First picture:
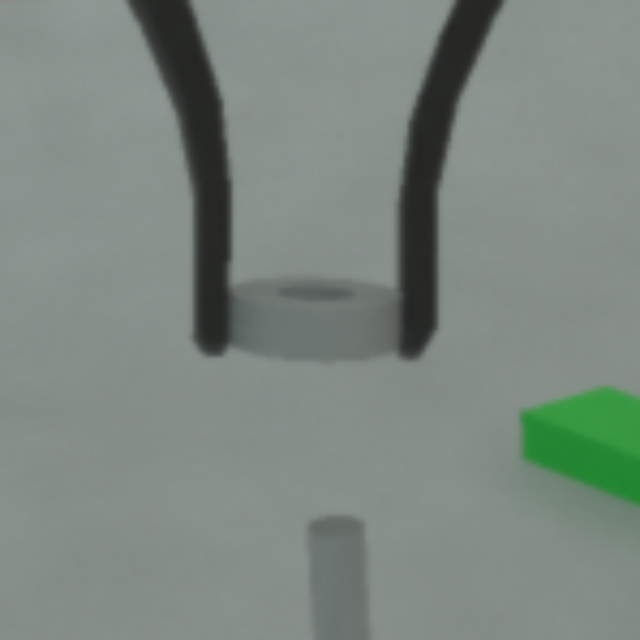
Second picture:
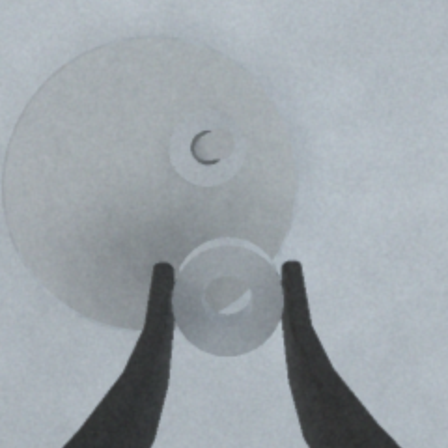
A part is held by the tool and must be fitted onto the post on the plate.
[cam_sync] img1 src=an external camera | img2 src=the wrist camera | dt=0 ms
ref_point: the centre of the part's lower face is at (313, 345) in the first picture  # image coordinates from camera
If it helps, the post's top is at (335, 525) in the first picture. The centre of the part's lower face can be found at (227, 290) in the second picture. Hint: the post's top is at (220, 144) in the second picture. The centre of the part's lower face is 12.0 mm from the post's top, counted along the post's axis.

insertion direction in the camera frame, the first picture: [0.11, 0.94, 0.33]
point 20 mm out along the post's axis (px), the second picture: (229, 141)
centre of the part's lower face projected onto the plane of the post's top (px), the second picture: (222, 279)
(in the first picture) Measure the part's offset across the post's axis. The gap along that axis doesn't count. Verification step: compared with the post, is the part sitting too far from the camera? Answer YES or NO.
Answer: YES
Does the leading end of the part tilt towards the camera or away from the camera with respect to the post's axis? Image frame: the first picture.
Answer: towards
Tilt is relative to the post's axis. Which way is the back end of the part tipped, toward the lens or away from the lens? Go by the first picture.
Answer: Away from the lens
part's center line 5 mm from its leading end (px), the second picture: (227, 299)
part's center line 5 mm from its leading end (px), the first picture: (314, 302)
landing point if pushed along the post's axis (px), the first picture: (318, 442)
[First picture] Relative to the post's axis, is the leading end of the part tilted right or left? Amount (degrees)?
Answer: 5.1° left
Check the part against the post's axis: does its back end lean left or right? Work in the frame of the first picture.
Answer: right
